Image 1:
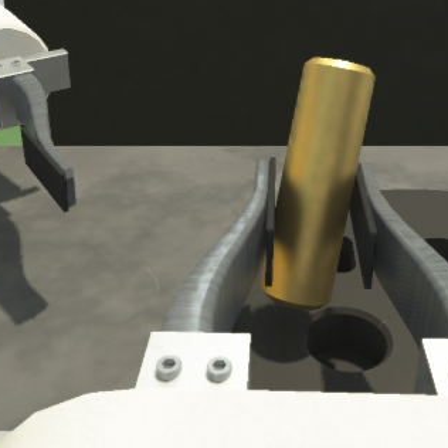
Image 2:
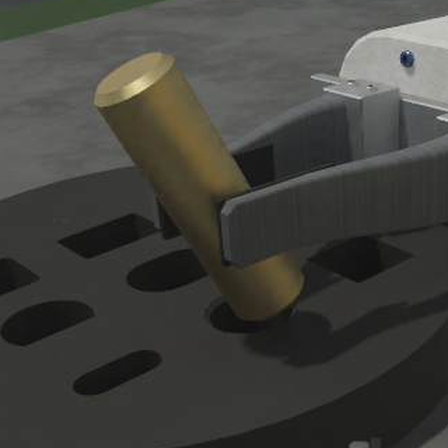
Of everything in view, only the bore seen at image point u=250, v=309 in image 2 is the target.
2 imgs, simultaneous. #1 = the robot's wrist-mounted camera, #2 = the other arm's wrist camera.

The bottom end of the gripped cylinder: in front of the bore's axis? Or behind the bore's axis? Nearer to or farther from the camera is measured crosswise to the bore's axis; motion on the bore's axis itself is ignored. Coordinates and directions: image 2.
in front
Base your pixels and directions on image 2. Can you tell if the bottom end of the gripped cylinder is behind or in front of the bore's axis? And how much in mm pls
in front, 14 mm
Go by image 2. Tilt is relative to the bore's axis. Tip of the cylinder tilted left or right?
Right
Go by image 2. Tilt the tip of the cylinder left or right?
Left
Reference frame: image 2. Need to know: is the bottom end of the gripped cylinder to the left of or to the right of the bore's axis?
right
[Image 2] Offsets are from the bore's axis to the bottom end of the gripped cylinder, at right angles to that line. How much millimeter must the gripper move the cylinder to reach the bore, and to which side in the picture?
6 mm to the left
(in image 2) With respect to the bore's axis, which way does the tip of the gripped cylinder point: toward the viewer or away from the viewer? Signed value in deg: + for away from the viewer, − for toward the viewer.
3
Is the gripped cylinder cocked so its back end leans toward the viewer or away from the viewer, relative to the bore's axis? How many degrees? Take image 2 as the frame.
toward, 3°
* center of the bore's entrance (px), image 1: [346, 336]
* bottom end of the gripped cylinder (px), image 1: [293, 298]
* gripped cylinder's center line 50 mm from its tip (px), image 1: [328, 128]
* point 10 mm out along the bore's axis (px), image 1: [348, 307]
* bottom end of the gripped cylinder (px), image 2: [272, 299]
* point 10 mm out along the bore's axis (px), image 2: [246, 278]
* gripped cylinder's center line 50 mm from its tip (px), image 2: [173, 143]
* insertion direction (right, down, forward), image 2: [0.05, 0.84, 0.54]
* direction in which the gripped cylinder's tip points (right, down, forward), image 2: [0.39, 0.70, 0.59]
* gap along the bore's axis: 10 mm
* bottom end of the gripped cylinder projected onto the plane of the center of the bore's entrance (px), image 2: [276, 331]
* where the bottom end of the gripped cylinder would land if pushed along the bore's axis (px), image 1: [292, 327]
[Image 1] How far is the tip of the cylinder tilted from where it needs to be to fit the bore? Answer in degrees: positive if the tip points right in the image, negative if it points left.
-8°
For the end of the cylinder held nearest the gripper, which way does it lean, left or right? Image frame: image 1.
right
